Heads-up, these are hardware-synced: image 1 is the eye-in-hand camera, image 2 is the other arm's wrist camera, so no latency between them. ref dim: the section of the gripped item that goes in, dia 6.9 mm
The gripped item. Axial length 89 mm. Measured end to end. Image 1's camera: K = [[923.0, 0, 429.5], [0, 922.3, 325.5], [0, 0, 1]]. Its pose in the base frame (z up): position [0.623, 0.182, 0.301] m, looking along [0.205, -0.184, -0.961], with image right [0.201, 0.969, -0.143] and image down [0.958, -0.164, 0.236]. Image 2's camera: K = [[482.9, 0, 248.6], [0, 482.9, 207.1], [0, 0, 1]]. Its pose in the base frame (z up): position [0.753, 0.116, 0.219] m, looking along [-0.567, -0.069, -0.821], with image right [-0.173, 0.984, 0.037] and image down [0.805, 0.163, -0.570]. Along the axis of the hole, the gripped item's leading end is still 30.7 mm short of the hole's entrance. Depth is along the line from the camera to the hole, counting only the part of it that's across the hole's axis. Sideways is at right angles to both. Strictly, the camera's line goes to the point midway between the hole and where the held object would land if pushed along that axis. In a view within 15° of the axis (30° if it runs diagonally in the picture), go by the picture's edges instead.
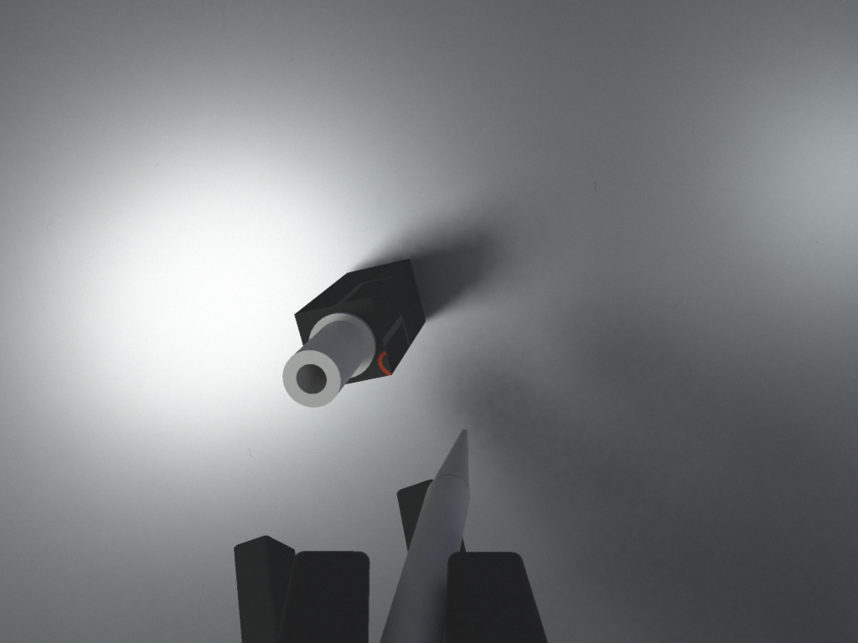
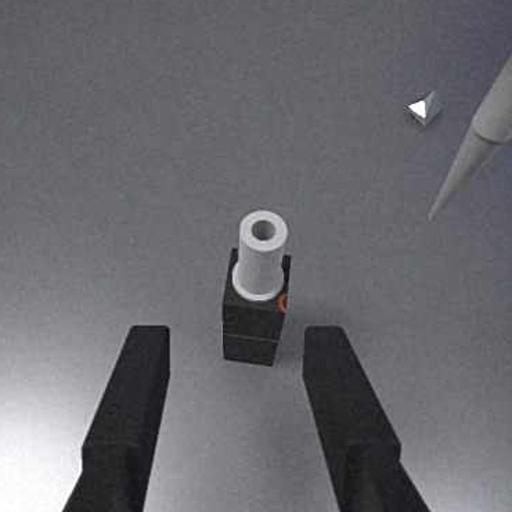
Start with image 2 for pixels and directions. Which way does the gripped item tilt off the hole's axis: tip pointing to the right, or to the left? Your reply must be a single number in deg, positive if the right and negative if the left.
-1
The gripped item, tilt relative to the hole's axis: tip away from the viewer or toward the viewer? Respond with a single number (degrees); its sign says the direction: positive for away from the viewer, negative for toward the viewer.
0
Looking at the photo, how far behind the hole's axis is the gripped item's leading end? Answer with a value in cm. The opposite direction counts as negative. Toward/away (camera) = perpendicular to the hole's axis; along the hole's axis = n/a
0.0
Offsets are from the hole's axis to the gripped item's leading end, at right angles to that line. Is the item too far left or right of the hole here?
right
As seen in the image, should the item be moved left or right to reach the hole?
Left
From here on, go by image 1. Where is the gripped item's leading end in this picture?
[464, 432]
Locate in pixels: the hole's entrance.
[311, 379]
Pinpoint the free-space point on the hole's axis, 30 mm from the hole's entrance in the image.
[273, 420]
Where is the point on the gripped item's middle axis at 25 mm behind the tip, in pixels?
[451, 482]
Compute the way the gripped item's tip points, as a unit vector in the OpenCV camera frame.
[0.13, -0.24, 0.96]
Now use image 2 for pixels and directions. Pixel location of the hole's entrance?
[263, 230]
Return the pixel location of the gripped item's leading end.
[431, 218]
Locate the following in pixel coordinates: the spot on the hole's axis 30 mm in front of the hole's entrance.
[270, 166]
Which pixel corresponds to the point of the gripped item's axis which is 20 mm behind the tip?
[467, 163]
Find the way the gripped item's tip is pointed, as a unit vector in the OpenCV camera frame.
[-0.05, 0.56, 0.83]
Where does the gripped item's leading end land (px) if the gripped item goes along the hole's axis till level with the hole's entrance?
[394, 277]
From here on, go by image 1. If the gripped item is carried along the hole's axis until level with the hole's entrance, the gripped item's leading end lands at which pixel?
[478, 386]
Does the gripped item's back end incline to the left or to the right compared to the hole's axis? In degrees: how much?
1° right
